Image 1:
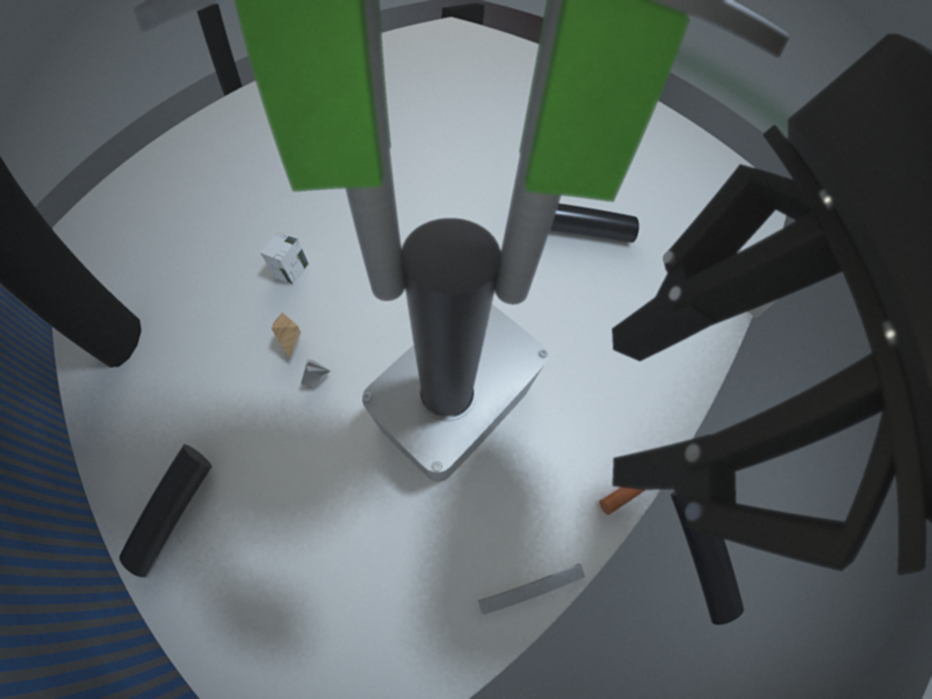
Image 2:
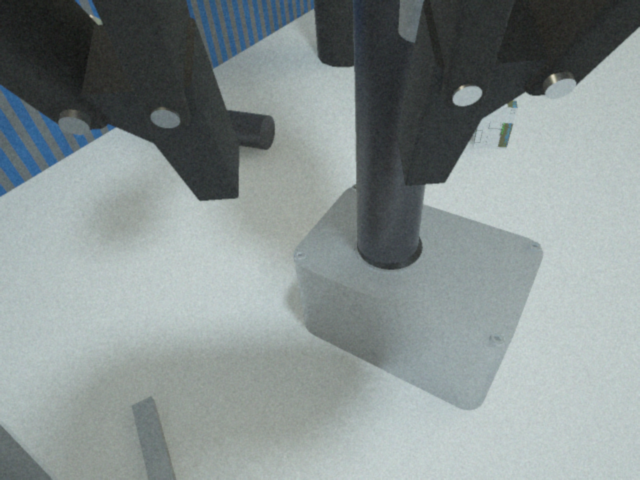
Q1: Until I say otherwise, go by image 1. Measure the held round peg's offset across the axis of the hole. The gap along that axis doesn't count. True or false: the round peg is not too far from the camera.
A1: True
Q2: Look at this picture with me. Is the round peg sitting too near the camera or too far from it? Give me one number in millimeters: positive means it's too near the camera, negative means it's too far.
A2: +1 mm
